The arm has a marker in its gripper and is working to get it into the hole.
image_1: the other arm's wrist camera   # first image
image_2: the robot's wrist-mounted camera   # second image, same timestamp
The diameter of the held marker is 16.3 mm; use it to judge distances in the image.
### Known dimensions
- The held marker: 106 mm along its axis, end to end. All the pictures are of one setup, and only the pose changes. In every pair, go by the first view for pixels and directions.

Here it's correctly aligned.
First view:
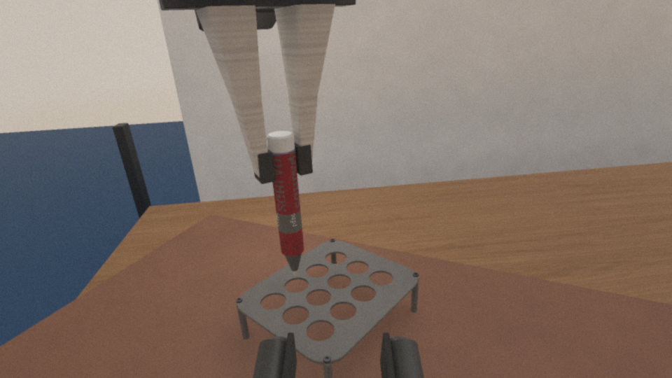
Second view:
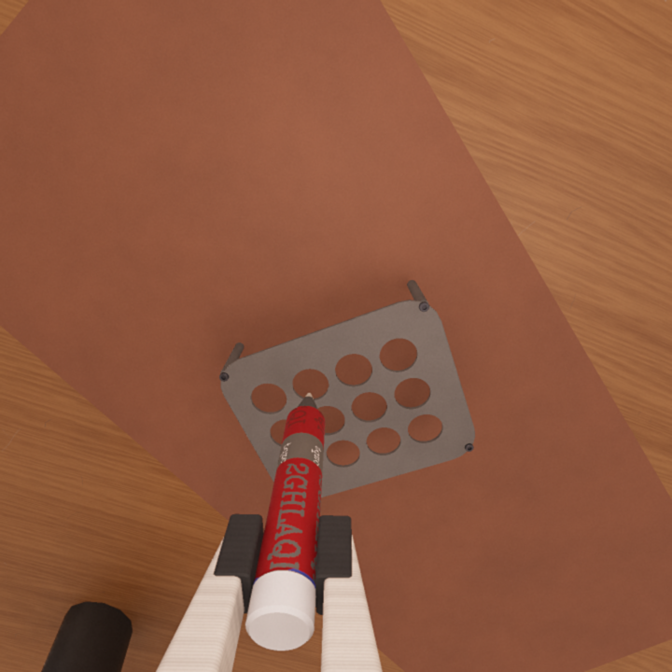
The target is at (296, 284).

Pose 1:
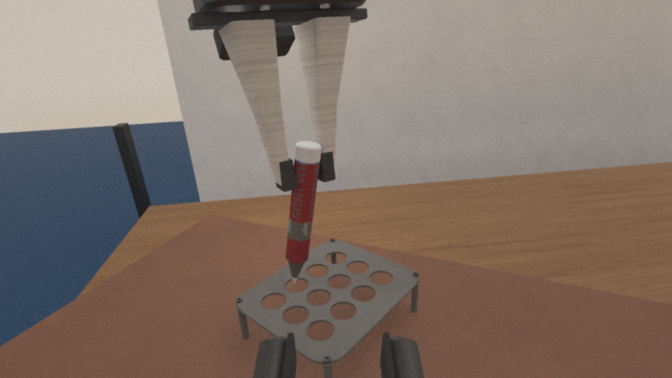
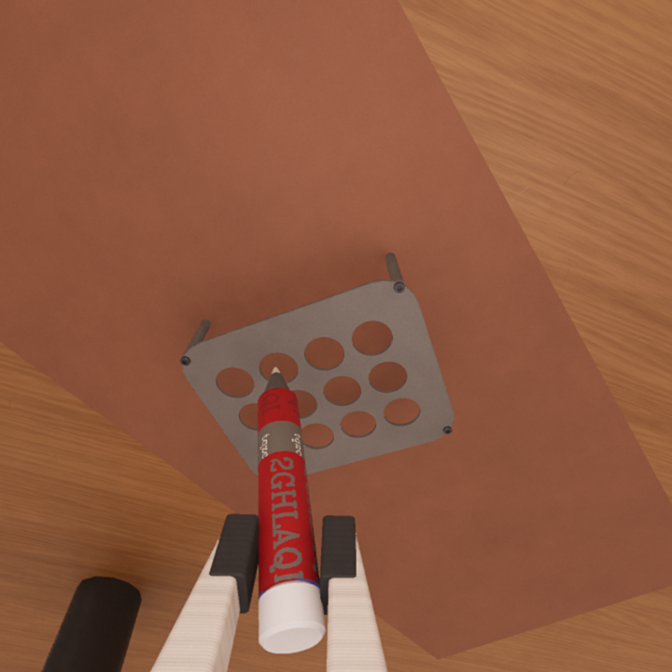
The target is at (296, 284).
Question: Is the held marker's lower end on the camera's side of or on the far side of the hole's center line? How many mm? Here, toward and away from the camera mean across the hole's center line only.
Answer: far side, 1.2 mm

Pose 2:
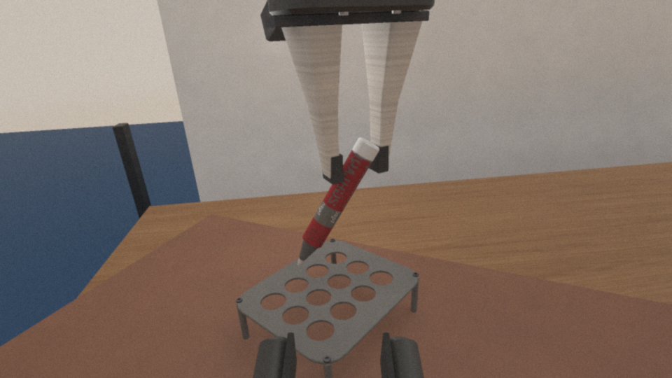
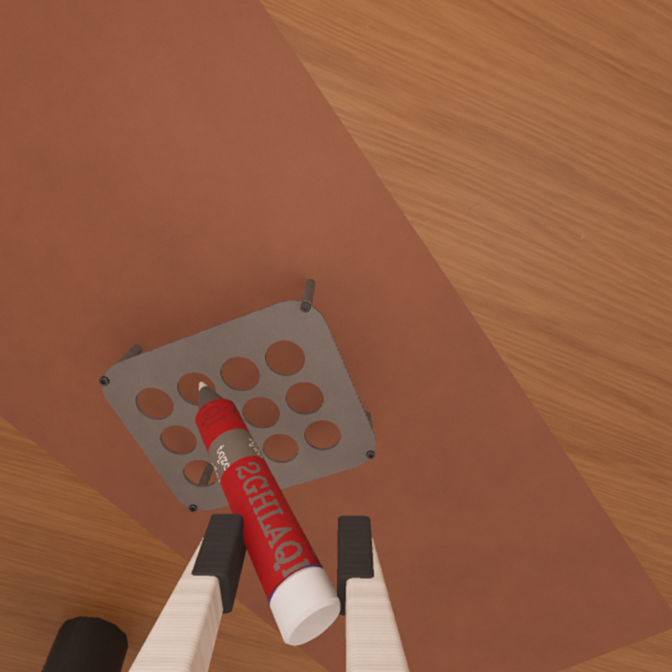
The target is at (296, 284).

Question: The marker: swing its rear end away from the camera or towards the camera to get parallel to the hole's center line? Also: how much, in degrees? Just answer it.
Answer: towards, 1°

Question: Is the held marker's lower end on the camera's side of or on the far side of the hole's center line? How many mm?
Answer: far side, 10.9 mm
